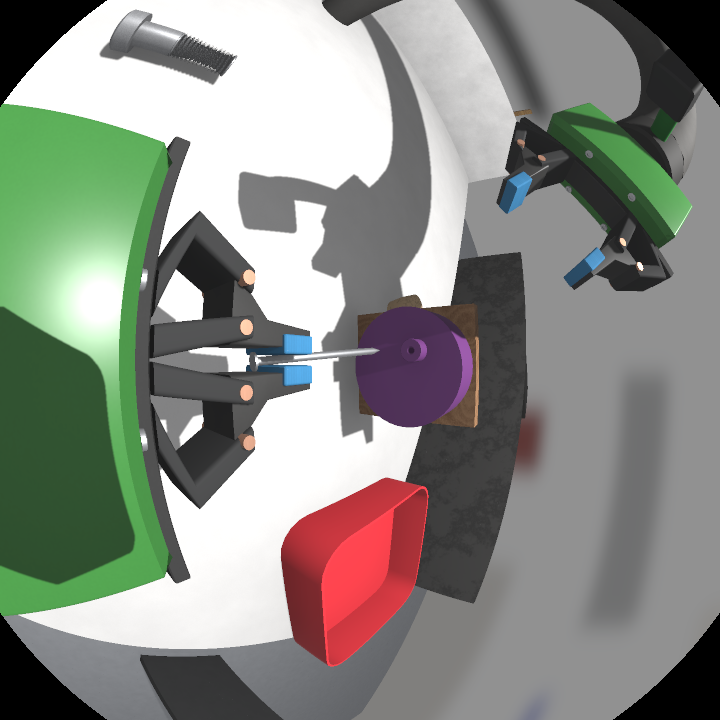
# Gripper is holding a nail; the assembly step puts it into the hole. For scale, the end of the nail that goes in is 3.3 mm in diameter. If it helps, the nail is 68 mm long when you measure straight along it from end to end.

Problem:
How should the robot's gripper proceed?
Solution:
Swing the nail's back end 3° toward the top of the picture and 10° nearer to the camera, pivoting on its tip. Move the nail 0.004 m nearer to the camera. Then push it straight in.
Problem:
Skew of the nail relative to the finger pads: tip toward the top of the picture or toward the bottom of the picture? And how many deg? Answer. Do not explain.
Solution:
up, 5°
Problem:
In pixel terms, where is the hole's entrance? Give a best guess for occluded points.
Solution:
(410, 350)
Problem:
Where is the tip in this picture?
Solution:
(379, 350)
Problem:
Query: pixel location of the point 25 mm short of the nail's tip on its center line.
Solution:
(341, 353)
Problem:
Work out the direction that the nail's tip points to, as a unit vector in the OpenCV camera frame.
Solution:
[0.74, -0.08, 0.67]
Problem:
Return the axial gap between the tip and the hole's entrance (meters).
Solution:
0.029 m
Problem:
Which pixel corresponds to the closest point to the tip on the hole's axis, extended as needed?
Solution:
(385, 350)
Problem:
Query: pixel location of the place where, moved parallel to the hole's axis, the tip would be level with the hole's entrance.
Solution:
(405, 350)
